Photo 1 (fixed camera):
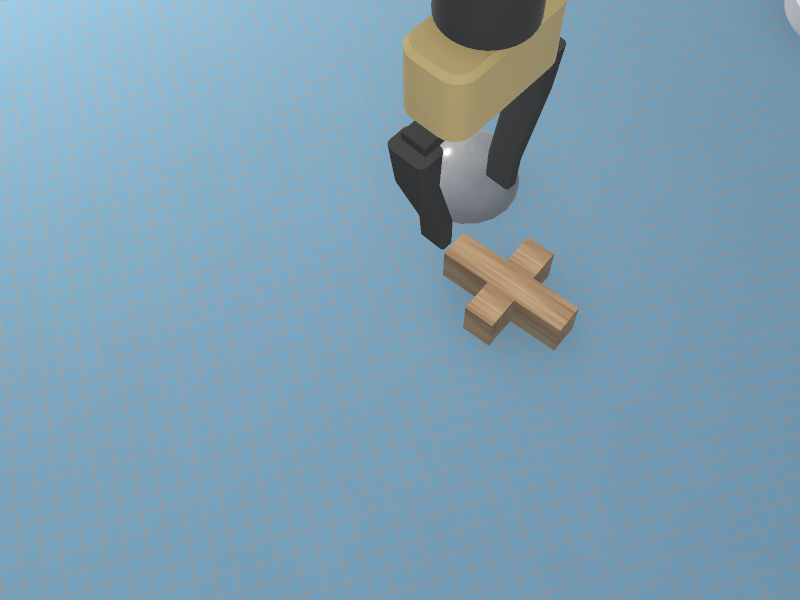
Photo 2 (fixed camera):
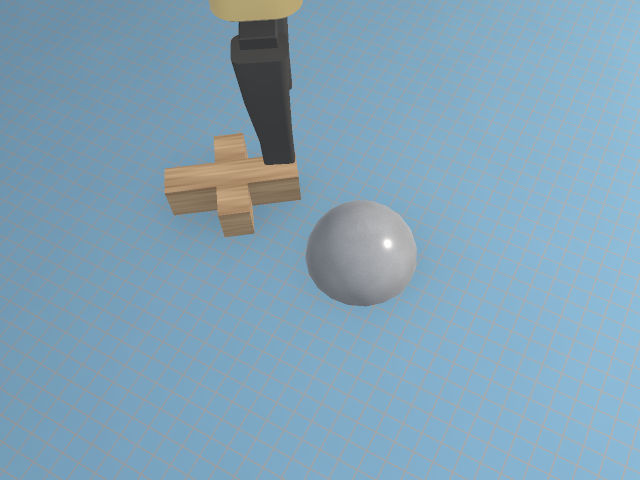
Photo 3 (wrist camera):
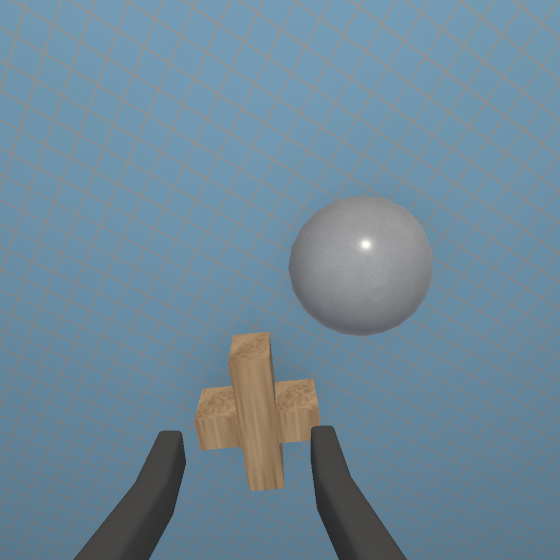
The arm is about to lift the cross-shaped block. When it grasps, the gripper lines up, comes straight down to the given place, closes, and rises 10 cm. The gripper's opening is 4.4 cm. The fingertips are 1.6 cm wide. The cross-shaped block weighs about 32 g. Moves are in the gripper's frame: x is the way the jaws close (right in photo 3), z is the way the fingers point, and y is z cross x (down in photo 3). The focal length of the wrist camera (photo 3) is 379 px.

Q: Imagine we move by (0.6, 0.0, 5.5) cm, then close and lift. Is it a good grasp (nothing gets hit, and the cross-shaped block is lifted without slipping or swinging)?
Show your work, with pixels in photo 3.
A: Open fingertips: (219, 359) and (311, 356)
Their height above the table: 1.1 cm
Way in: clear.
The fingers overlap it by 1.3 cm from their tips.
Width at the pads: 1.8 cm
Once gripped, the pads press on it head-on.
Weight: about 32 g
Center of mass: (259, 413), 3.4 cm horizontally from the middle of where it's gripped
The pads can hold that.
Answer: Yes.
